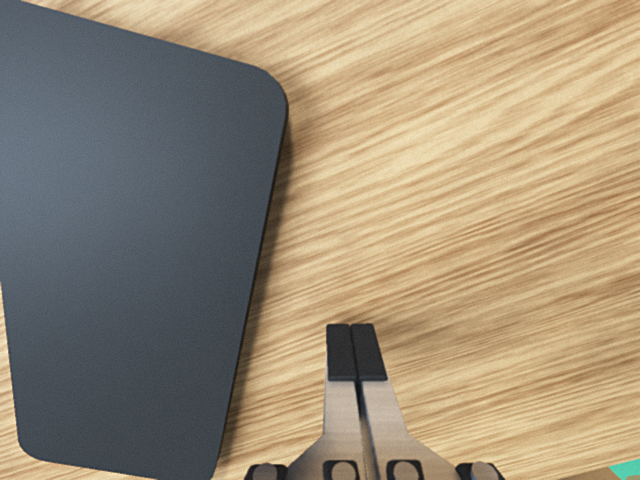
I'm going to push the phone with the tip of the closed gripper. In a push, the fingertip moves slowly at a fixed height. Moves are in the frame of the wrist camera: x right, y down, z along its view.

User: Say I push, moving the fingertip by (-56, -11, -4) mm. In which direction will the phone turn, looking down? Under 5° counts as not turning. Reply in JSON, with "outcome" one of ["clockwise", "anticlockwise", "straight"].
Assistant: {"outcome": "straight"}

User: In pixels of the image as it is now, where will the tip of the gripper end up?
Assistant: (187, 315)

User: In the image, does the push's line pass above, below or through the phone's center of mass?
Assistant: Through it

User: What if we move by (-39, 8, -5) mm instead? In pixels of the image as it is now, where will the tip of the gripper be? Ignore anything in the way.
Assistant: (237, 371)
